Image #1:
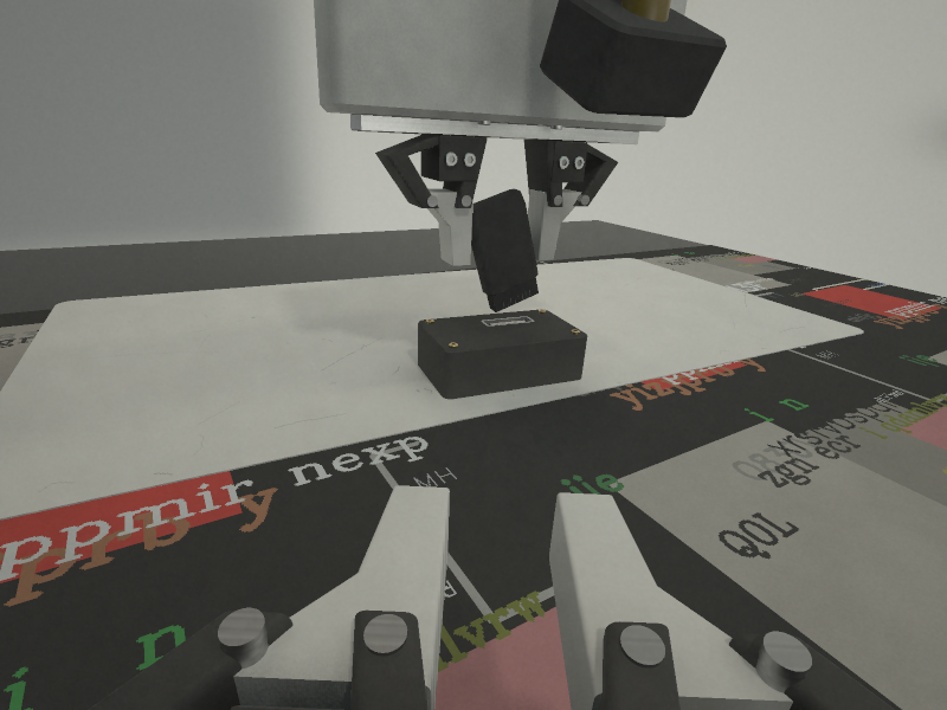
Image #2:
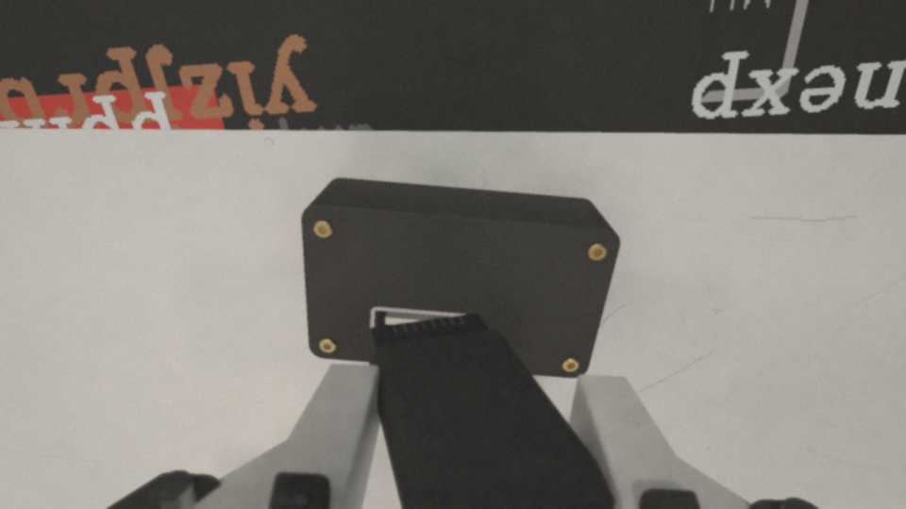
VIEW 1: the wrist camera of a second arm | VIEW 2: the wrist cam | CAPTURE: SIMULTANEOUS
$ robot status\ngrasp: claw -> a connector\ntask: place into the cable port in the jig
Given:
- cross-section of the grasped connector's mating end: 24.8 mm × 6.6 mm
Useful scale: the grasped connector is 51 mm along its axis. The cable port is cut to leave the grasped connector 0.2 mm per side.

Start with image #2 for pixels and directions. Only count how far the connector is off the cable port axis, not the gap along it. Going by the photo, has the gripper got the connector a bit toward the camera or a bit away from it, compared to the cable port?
A bit toward the camera, 7.3 mm.
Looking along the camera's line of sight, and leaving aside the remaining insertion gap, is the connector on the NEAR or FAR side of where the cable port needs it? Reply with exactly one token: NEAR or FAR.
NEAR
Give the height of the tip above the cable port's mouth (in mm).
13.2
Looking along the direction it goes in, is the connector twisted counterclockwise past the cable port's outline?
Yes.
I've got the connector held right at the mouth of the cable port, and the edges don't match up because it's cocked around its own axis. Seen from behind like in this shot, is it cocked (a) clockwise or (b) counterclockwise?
b
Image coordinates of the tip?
(425,331)
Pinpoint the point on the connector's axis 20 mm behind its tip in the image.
(453,388)
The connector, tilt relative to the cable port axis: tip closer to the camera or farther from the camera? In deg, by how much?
4 degrees farther
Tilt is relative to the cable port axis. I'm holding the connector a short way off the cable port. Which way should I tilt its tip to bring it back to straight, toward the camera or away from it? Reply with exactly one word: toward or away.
toward
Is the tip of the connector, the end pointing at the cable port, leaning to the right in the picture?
No
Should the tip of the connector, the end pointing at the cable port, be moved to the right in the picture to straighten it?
Yes
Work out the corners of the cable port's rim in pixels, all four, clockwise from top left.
(374,309), (473,317), (471,340), (374,333)
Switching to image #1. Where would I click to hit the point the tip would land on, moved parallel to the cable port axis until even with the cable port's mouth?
(512,326)
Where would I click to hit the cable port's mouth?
(508,321)
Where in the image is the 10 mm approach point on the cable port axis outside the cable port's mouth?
(509,302)
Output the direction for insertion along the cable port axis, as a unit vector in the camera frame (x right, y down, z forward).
[-0.05, 0.92, 0.39]
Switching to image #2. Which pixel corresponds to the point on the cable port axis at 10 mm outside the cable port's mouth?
(420,349)
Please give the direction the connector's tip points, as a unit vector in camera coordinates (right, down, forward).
[-0.30, -0.37, 0.88]
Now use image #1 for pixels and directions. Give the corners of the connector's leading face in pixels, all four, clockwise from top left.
(489,308), (532,289), (539,293), (495,313)
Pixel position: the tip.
(514,300)
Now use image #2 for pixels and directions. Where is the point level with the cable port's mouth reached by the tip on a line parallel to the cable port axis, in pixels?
(429,301)
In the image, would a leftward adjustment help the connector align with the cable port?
Yes
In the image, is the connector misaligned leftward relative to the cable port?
No
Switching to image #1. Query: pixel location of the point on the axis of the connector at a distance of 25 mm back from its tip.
(504,254)
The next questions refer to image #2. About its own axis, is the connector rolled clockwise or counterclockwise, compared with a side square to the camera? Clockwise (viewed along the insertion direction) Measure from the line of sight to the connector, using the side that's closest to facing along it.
Clockwise
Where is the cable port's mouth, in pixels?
(423,325)
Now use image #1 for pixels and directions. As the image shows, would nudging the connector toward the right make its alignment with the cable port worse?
Yes
